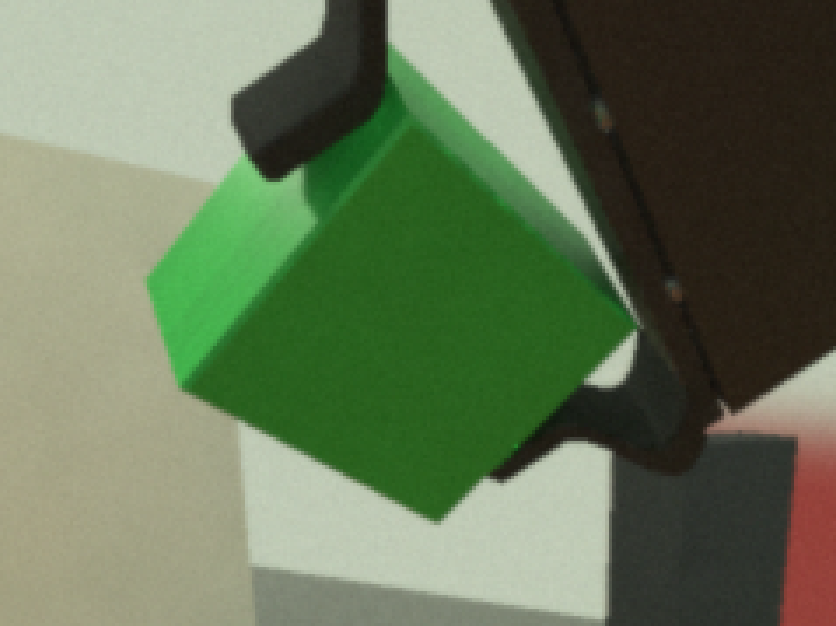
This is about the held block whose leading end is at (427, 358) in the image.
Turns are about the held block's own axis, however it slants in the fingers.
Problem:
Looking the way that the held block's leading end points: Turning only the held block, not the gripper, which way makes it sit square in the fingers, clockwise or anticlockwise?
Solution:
anticlockwise
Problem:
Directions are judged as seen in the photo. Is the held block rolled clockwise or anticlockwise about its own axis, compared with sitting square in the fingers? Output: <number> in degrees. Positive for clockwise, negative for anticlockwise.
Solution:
-17
